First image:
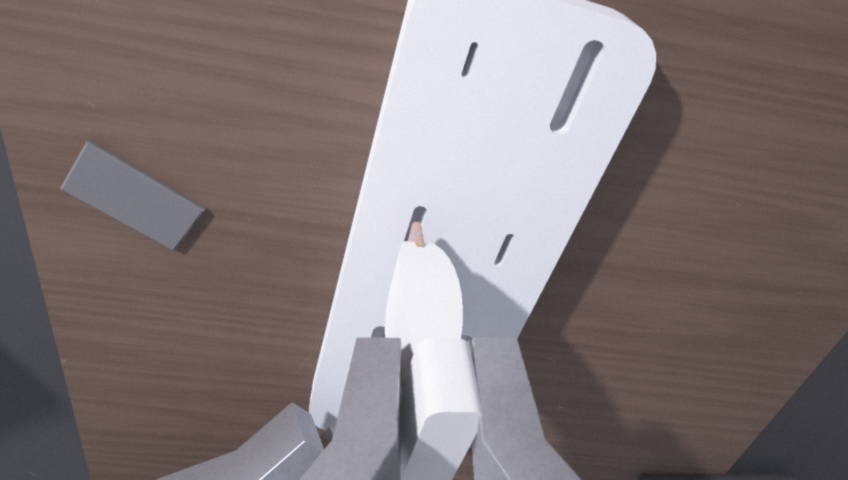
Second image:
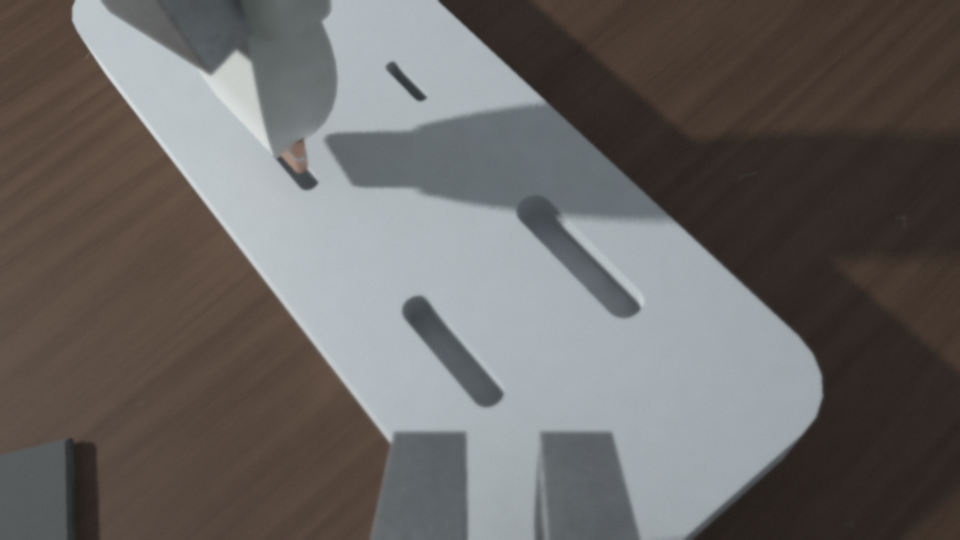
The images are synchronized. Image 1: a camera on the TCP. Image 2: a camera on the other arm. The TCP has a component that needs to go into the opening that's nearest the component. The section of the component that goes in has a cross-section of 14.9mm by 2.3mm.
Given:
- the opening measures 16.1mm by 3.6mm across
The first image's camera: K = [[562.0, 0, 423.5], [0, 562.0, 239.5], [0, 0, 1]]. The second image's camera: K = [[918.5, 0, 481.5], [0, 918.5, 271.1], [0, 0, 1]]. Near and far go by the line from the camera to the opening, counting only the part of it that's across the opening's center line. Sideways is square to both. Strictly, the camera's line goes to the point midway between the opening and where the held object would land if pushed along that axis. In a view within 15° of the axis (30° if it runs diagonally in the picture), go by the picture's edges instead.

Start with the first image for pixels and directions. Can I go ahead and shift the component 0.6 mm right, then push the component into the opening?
No. Swing the component's tail end 3.7 degrees left and 7.8 degrees to the near side, pivoting on its tip. Turn it 4.2 degrees clockwise, as seen from its tail end. Then make that move, and slide it straight in.

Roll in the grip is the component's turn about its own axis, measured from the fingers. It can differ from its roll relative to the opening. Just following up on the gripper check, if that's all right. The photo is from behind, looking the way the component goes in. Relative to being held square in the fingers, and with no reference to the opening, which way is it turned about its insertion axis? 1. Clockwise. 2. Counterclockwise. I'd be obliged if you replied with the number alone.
1

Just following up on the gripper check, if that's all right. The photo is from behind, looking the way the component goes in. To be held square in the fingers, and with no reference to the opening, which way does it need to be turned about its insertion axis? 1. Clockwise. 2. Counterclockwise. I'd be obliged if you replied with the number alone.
2
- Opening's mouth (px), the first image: [413, 231]
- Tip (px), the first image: [411, 242]
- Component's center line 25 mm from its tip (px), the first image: [421, 317]
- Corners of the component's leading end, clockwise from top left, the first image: [412, 221], [421, 222], [410, 261], [402, 261]
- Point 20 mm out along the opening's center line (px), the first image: [415, 279]
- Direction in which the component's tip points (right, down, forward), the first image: [-0.11, -0.68, 0.73]
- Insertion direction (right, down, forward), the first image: [-0.04, -0.58, 0.82]
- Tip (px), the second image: [278, 144]
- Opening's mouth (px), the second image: [288, 158]
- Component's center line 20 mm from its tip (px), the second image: [262, 68]
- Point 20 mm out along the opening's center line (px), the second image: [255, 85]
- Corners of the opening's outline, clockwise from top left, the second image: [256, 135], [273, 125], [322, 182], [304, 193]
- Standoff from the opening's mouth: 5.0 mm
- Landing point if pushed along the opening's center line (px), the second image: [286, 161]
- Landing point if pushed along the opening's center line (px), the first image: [411, 231]

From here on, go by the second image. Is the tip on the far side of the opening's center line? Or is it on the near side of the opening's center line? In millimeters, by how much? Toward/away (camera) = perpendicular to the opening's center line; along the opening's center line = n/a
0.3 mm to the near side

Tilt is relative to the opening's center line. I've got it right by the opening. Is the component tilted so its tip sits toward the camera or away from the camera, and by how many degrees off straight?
Tip away from the camera, 4.9°

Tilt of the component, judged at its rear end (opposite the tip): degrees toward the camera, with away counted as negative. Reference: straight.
4.9°

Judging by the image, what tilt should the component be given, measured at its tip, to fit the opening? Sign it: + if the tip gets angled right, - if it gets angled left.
7.1°
